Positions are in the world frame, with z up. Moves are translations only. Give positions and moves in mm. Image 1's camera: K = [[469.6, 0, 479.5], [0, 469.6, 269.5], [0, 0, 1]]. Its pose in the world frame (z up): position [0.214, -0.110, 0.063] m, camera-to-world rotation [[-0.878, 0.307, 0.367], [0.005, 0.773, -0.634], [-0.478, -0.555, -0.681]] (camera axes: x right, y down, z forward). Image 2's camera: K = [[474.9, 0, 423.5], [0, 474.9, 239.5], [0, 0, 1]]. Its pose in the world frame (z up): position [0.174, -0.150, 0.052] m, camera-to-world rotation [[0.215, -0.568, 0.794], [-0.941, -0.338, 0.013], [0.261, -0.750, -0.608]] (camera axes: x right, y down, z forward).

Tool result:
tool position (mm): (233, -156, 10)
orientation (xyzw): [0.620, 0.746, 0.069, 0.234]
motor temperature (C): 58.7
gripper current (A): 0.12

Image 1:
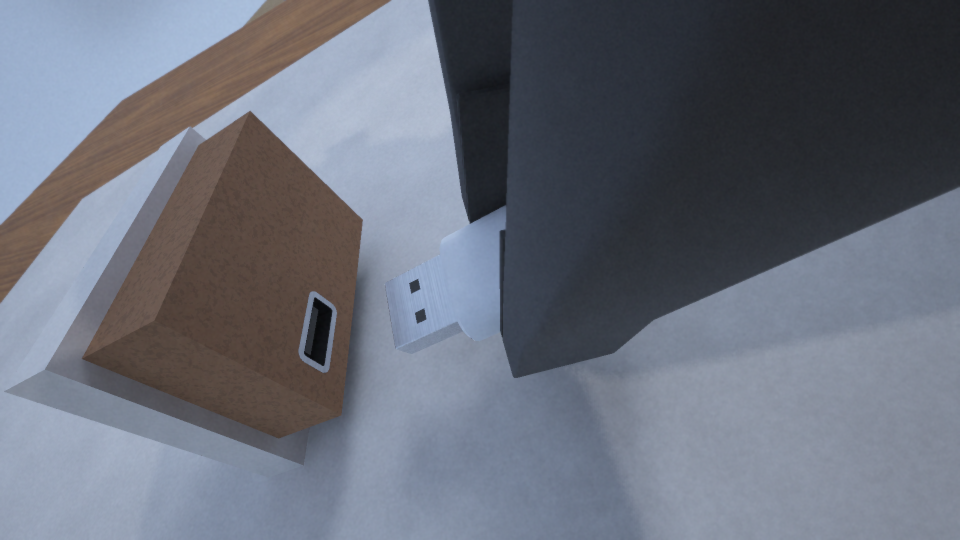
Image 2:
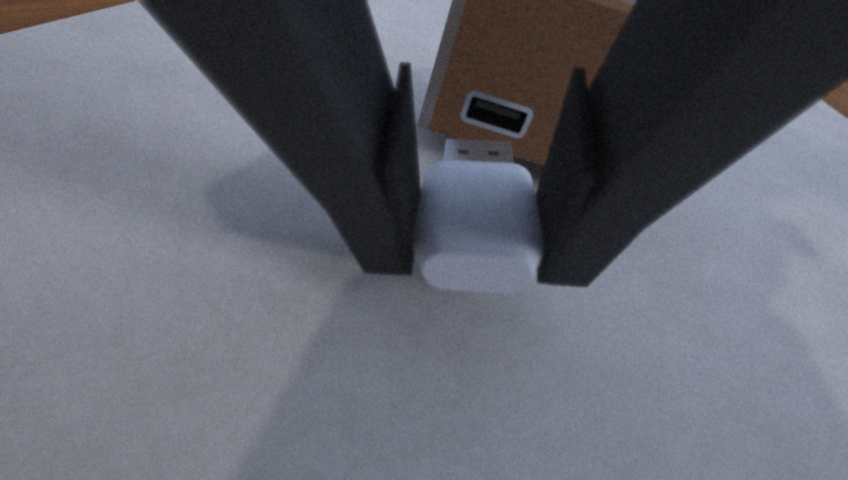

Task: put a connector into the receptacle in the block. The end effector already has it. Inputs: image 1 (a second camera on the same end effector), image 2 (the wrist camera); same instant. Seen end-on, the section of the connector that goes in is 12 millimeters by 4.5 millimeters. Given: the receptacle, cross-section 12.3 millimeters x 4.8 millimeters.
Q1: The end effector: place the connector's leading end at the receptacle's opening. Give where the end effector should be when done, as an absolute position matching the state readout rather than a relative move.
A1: (249, -158, 12)
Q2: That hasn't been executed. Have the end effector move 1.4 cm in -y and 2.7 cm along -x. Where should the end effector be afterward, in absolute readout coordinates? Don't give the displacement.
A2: (206, -170, 10)
